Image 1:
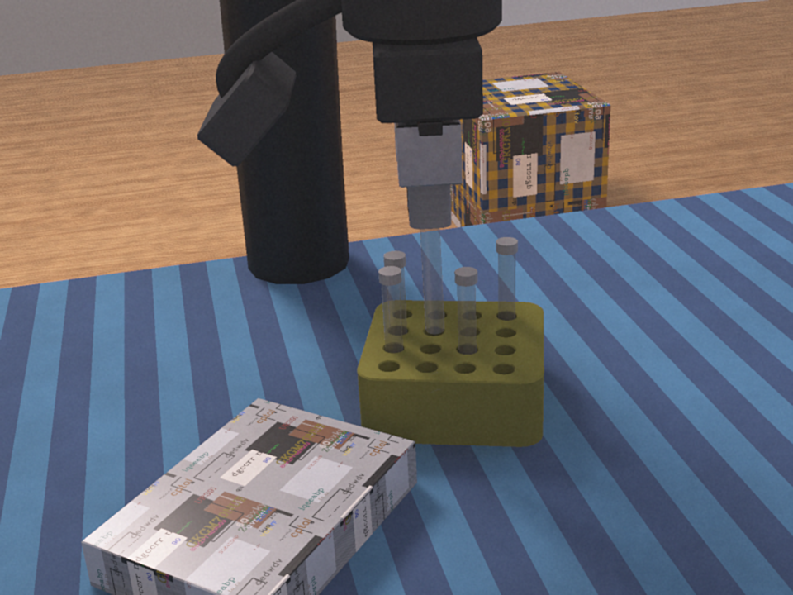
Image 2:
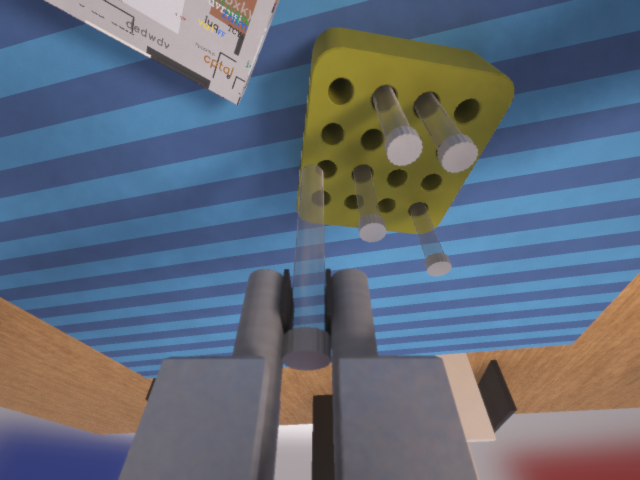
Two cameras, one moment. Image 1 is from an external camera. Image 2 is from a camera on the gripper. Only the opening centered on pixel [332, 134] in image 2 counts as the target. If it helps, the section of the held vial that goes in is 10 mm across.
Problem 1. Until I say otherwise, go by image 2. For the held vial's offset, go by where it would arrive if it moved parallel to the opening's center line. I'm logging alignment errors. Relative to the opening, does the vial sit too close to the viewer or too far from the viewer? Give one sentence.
It sits too far from the viewer.

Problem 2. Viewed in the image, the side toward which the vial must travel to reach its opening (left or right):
Right

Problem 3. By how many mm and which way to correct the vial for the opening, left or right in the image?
10 mm right
